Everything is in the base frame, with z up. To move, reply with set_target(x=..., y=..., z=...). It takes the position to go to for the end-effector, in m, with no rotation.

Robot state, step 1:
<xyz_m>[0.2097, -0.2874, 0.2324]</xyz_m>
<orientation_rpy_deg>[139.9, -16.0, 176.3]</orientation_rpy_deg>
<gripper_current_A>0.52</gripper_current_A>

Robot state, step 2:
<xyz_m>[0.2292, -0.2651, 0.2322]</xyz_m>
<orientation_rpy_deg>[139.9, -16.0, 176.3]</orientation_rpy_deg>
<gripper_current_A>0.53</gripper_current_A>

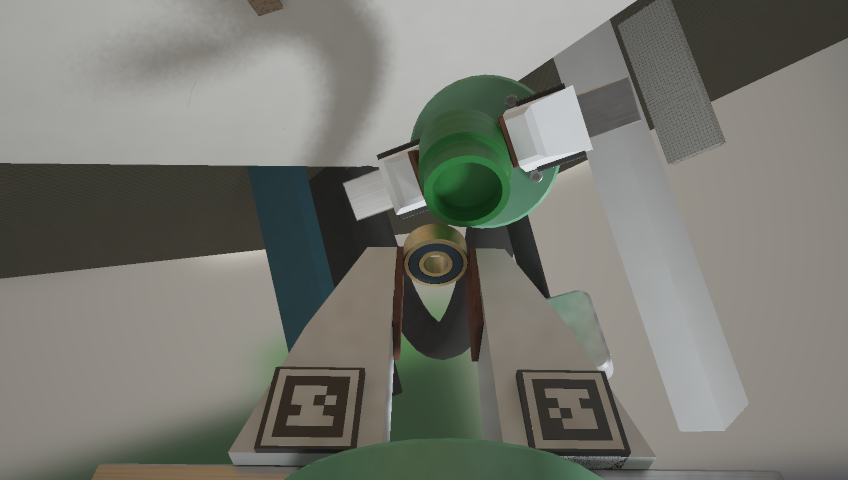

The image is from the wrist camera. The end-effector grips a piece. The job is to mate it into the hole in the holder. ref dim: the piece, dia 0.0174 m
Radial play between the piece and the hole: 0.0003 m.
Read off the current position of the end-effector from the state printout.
[0.2292, -0.2651, 0.2322]
